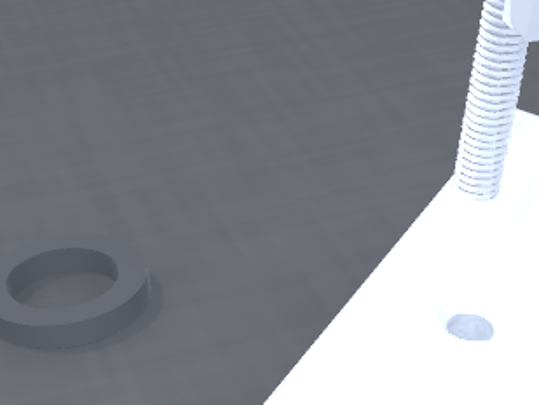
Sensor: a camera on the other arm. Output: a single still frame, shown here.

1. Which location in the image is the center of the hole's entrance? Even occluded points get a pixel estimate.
[471, 319]

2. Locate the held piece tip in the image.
[475, 191]

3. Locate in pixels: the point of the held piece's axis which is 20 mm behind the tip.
[502, 40]

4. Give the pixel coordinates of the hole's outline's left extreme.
[448, 315]

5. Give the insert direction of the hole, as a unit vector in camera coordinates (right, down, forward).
[-0.12, 0.72, 0.68]

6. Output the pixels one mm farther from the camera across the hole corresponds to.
4.5

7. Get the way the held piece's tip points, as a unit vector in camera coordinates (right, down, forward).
[-0.12, 0.72, 0.68]

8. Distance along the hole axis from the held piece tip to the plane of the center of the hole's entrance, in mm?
20.2 mm

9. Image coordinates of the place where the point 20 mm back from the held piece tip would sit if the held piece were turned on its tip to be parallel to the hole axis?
[502, 40]

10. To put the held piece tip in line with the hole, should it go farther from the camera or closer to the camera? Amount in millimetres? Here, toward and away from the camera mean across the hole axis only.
Farther, 1.0 mm

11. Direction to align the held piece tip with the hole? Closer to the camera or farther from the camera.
Farther

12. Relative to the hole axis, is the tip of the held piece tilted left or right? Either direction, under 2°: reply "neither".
neither

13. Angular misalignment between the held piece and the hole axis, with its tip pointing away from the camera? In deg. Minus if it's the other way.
0
